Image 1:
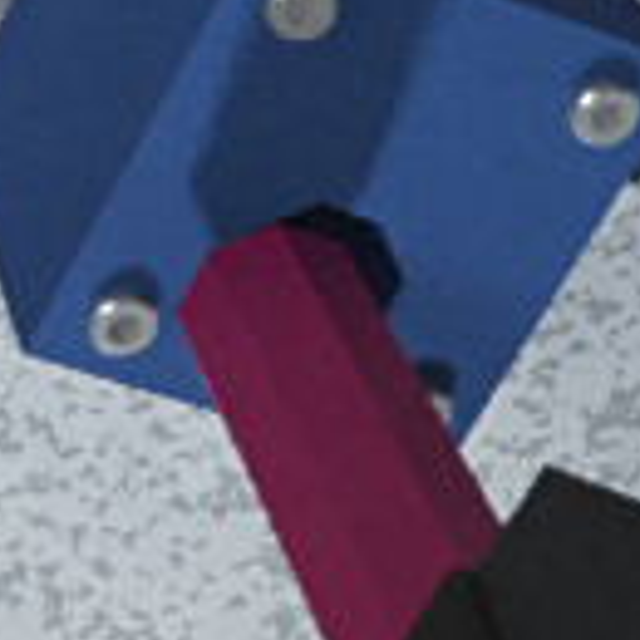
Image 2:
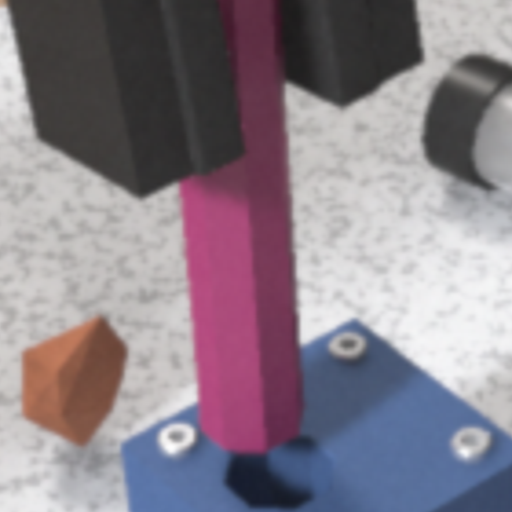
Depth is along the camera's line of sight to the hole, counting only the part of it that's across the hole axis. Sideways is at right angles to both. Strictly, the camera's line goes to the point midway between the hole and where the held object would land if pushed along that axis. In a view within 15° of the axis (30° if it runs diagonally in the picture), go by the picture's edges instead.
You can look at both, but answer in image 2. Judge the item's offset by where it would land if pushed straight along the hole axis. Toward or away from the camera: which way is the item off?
Away from the camera
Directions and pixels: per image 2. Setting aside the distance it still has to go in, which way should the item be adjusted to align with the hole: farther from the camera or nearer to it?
Nearer
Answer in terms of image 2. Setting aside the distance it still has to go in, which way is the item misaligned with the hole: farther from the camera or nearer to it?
Farther
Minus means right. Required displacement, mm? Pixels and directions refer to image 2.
-2.9 mm
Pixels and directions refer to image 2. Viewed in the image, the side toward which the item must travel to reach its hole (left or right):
Right
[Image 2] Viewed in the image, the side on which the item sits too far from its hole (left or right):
Left
